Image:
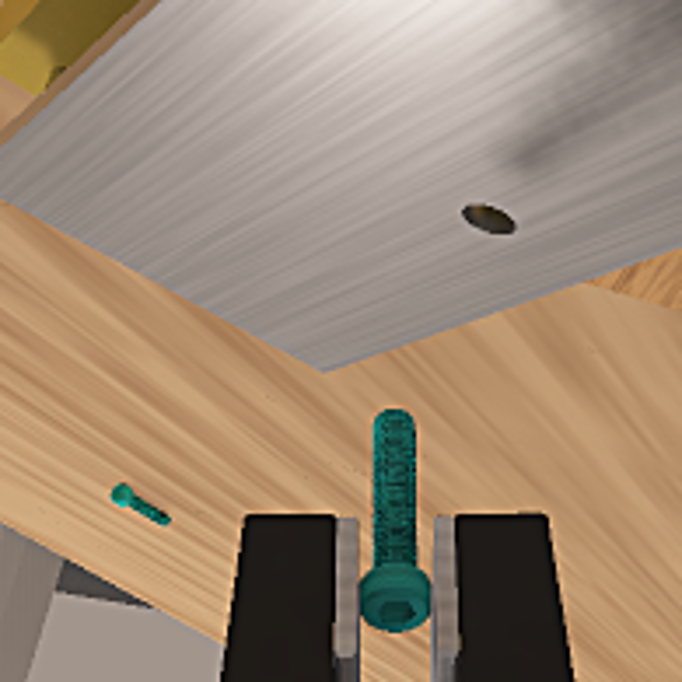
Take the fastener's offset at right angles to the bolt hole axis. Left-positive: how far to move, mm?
-2 mm
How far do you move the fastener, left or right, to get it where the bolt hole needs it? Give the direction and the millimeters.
2 mm right
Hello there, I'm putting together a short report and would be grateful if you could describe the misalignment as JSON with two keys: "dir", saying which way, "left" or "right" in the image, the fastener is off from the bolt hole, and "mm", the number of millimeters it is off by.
{"dir": "left", "mm": 2}
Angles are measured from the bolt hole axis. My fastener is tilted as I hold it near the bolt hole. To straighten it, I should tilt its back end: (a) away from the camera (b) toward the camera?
a
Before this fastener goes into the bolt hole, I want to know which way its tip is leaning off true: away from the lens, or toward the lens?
Away from the lens
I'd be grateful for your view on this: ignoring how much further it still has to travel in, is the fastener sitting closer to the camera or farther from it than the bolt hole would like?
farther
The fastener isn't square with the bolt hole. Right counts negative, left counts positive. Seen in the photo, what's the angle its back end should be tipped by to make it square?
14°
